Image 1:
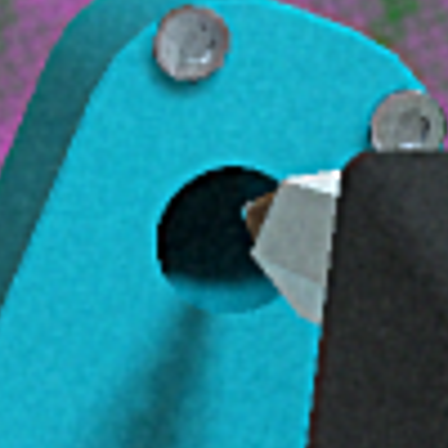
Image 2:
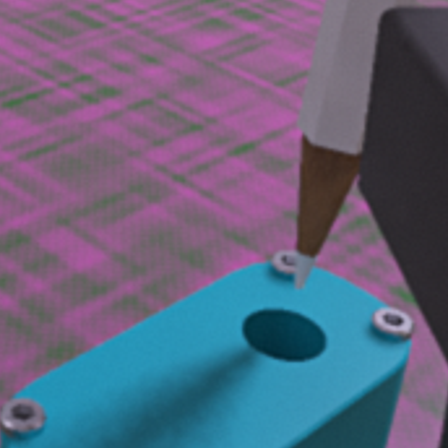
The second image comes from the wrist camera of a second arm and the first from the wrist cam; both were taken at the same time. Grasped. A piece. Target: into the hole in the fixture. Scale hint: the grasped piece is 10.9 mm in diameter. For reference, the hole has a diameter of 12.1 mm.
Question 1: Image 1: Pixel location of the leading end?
(249,210)
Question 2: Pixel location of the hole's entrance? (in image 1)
(231,240)
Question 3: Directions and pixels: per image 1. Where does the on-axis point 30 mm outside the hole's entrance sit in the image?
(309,312)
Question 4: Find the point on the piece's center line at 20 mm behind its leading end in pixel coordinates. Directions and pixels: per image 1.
(314,235)
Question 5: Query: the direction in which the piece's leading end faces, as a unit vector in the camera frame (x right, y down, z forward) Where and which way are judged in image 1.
[0.01, -0.13, 0.99]
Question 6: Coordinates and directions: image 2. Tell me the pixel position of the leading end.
(298,287)
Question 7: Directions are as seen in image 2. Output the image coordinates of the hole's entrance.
(284,334)
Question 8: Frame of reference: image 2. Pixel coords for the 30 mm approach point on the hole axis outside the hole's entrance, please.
(318,151)
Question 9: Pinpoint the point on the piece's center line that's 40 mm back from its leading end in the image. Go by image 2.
(364,27)
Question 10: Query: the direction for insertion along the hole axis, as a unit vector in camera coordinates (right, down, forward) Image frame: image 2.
[-0.05, 0.89, 0.45]
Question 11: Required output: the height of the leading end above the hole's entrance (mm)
6.2 mm
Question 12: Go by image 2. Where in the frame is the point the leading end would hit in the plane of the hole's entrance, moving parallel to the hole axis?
(291,322)
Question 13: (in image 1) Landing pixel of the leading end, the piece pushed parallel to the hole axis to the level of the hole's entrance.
(235,199)
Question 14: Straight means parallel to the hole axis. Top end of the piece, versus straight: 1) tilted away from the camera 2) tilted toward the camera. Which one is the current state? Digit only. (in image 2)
1
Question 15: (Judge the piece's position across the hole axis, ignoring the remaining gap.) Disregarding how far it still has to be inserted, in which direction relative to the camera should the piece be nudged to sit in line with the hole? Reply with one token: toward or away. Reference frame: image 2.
toward
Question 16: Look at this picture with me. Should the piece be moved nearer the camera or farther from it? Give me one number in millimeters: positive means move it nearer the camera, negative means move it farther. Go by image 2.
+3.3 mm
